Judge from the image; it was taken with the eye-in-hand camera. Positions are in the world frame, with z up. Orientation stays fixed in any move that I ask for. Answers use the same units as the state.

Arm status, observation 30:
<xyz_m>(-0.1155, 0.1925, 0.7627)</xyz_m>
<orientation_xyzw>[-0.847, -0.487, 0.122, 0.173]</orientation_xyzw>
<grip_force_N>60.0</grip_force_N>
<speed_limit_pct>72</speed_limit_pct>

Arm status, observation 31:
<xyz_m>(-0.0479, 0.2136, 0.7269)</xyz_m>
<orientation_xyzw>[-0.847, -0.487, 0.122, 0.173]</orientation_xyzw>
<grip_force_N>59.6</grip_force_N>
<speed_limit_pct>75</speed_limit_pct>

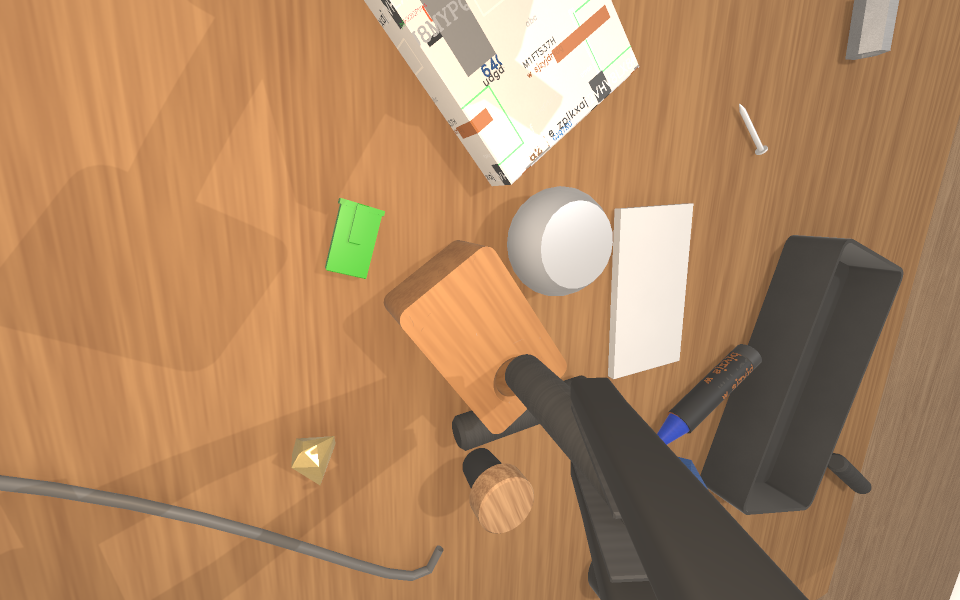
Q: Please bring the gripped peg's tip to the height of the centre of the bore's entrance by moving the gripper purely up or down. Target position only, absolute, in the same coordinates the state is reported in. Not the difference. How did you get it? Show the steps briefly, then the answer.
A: Now at (-0.0479, 0.2136, 0.7269)
Move by (0.0000, 0.0000, -0.0022)
x: -0.0479 + 0.0000 = -0.0479
y: 0.2136 + 0.0000 = 0.2136
z: 0.7269 - 0.0022 = 0.7247
Answer: (-0.0479, 0.2136, 0.7247)

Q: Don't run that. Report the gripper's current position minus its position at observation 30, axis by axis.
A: (0.0676, 0.0211, -0.0358)

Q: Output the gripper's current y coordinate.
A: 0.2136 m
